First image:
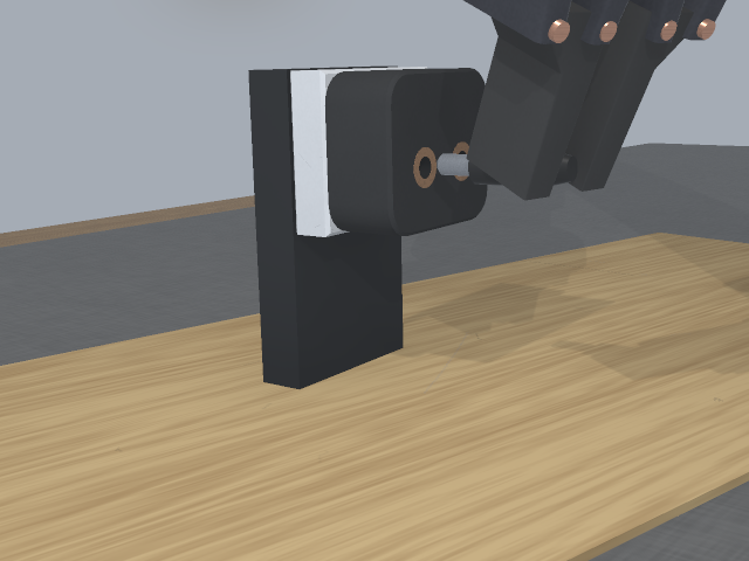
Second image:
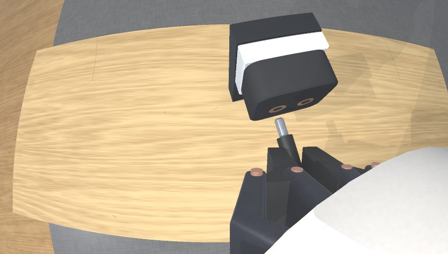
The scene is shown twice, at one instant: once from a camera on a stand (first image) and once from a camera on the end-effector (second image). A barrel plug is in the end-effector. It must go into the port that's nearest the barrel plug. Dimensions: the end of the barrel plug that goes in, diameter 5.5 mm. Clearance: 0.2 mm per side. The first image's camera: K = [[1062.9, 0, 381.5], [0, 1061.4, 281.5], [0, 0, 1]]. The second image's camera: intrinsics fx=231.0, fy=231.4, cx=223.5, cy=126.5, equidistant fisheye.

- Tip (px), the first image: [440, 164]
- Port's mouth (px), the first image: [425, 167]
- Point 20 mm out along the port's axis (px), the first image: [491, 170]
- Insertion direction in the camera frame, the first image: [-0.81, -0.10, 0.57]
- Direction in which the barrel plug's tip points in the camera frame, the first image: [-0.81, -0.09, 0.57]
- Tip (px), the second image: [278, 118]
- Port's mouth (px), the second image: [277, 109]
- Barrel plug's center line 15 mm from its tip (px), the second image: [286, 143]
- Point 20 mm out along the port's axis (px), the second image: [288, 141]
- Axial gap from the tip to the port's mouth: 6.0 mm
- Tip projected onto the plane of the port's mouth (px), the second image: [275, 109]
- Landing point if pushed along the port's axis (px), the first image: [421, 163]
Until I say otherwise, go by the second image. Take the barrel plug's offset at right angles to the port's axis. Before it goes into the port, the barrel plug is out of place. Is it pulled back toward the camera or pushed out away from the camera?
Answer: Pulled back
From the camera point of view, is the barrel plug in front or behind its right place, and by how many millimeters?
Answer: In front, 1.7 mm
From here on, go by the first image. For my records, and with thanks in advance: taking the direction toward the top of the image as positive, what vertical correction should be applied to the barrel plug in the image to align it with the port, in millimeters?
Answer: -1.1 mm
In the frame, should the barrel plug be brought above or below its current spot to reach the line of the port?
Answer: Below
